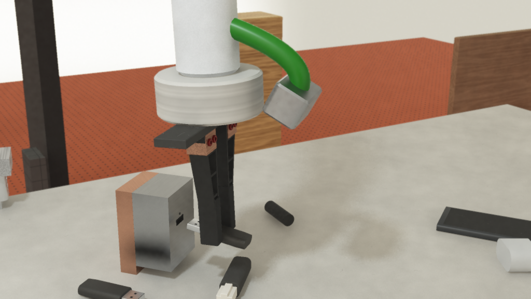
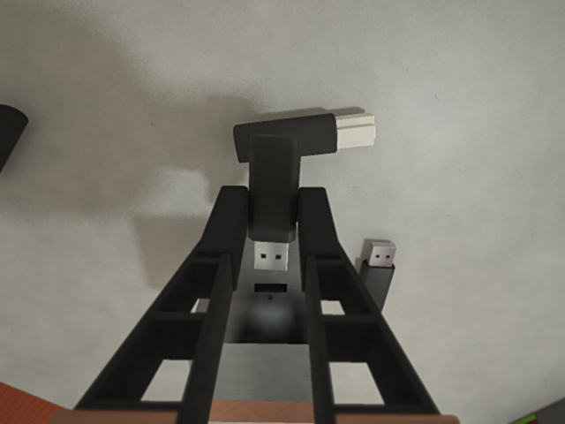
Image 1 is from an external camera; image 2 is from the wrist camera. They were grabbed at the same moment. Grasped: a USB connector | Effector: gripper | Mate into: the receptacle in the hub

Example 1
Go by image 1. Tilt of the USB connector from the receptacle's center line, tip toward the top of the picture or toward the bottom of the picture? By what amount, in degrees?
Up, 8.4 deg
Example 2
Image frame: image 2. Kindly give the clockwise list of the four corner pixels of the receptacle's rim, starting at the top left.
(254, 283), (287, 283), (287, 292), (253, 292)
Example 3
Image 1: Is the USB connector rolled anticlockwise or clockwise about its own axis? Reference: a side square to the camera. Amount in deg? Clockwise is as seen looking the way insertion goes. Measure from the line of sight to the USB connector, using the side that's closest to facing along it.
Unclear from this view: somewhere between 3.0 deg anticlockwise and 33.0 deg anticlockwise. I'd look again from closer, or from another side.
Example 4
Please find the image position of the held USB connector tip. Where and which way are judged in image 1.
(190, 223)
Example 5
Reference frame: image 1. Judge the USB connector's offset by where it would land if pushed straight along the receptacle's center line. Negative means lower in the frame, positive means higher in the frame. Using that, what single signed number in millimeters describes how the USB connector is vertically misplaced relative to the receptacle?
-1.3 mm
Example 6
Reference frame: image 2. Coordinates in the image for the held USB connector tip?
(270, 267)
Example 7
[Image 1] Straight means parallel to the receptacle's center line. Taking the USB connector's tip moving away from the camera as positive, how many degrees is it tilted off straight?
-2.4°
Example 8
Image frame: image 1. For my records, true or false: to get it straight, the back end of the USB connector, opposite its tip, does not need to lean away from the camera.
True
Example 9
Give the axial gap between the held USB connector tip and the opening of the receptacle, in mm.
8.7 mm
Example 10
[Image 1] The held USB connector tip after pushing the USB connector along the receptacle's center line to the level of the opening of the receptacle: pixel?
(179, 221)
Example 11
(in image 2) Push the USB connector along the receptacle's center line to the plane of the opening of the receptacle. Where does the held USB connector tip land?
(271, 285)
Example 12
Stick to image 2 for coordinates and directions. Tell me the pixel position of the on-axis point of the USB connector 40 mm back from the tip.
(274, 160)
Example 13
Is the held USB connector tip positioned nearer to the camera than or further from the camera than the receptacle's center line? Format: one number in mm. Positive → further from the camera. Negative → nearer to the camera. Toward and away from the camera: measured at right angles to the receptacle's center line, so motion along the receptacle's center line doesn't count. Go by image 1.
0.6
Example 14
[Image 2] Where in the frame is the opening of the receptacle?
(270, 287)
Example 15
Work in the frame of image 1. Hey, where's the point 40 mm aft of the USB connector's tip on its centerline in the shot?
(238, 238)
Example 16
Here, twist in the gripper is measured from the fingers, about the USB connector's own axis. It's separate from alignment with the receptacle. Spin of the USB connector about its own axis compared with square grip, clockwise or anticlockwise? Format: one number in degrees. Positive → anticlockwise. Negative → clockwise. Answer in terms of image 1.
-2.5
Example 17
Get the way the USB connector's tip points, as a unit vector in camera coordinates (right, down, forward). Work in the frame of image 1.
[-0.93, -0.26, 0.28]
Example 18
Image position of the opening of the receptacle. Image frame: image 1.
(179, 219)
